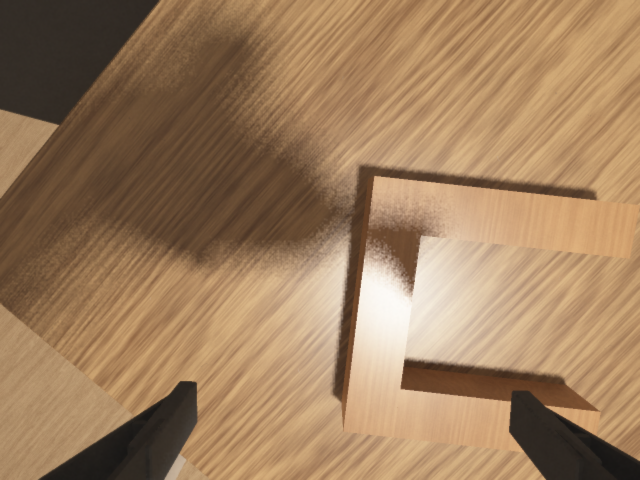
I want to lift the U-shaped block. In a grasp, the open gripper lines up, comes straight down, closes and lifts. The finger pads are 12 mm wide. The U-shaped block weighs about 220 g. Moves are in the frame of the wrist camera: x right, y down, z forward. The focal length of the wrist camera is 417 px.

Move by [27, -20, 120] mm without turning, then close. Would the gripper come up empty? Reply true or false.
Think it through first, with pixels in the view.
Open fingertips: [297, 295] and [465, 299]
Their height above the table: 5 mm
Way in: clear.
The fingers overlap it by 28 mm from their tips.
Width at the pads: 29 mm
Once gripped, the pads press on it about 5° from head-on.
Weight: about 220 g
Center of mass: [453, 311], 45 mm horizontally from the middle of where it's gripped
The pads can hold that.
Answer: false
